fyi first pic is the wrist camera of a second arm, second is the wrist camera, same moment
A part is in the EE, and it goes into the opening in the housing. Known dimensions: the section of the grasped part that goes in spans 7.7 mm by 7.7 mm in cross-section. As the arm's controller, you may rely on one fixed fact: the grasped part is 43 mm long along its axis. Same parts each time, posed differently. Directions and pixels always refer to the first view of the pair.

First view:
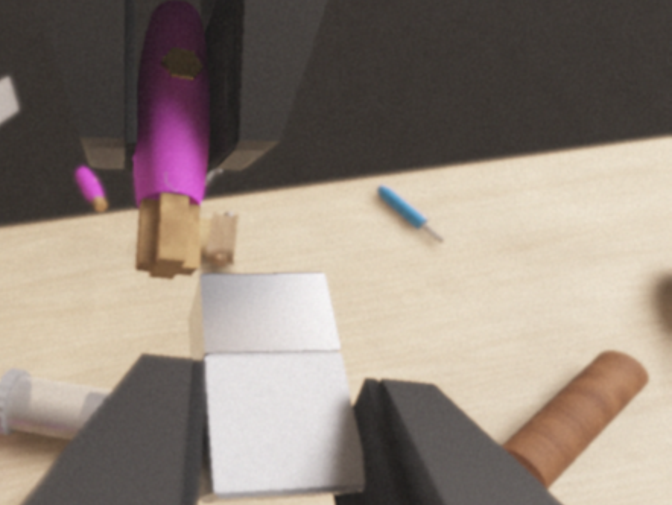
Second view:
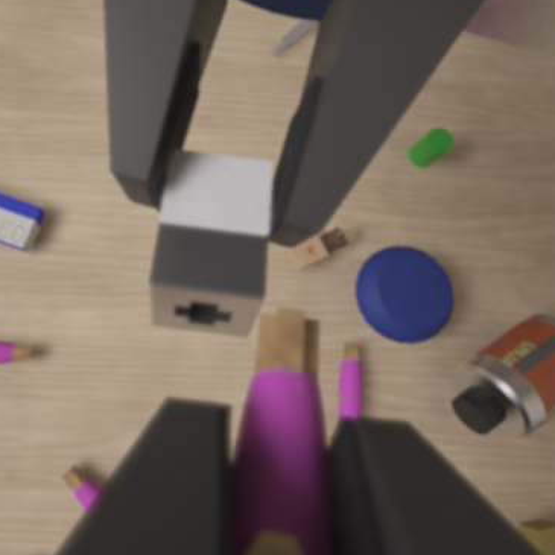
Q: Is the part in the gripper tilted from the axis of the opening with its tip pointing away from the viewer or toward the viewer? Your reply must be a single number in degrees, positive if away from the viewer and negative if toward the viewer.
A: +5

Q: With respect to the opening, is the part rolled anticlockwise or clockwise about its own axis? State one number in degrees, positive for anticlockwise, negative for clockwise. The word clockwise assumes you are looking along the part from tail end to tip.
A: +9

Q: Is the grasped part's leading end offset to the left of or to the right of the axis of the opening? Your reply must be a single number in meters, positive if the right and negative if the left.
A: -0.0106

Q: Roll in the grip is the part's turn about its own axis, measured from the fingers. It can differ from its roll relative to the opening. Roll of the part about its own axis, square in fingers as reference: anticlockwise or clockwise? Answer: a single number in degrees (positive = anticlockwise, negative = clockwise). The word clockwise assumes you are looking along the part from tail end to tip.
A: +7

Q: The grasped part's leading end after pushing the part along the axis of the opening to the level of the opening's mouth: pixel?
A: (167, 281)

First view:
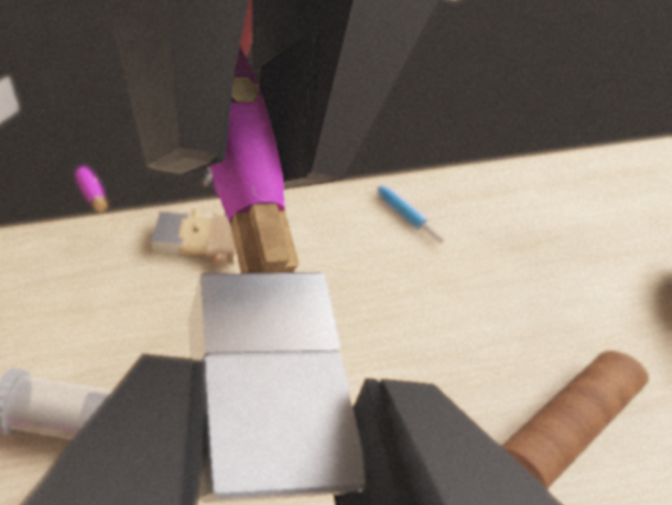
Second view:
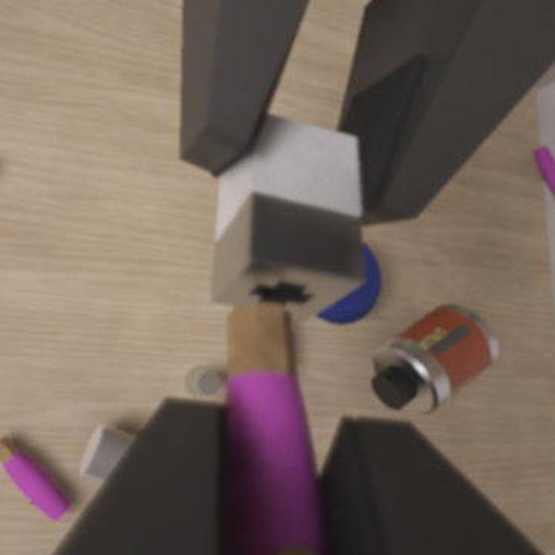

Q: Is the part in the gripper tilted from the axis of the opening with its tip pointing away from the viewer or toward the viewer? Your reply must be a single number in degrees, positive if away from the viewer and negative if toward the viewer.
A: +3

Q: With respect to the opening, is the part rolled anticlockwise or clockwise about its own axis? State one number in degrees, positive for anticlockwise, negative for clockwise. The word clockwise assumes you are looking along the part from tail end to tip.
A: +3

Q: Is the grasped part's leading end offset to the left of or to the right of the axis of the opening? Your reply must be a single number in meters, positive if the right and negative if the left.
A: +0.0033

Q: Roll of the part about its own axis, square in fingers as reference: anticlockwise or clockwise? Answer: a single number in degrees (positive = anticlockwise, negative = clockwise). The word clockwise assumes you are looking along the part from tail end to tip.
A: -11

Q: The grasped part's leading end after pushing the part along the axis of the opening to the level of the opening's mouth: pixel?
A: (274, 295)

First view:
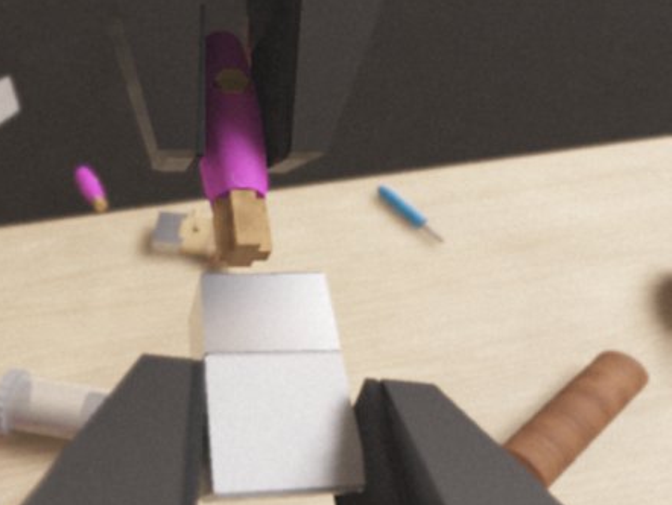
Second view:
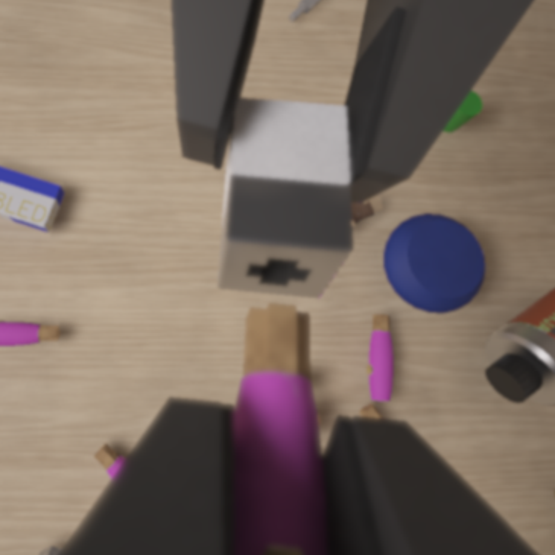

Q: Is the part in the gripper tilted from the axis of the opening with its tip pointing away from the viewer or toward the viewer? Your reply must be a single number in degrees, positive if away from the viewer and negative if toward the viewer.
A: 0

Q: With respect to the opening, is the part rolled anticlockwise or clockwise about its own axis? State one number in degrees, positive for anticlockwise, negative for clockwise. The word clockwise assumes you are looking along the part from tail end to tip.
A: 0

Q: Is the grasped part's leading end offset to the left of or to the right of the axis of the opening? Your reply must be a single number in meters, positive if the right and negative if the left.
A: 0.0000

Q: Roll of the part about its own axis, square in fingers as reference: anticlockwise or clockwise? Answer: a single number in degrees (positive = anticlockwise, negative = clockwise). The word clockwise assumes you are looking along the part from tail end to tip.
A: 0

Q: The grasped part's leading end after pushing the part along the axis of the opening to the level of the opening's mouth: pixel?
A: (249, 296)
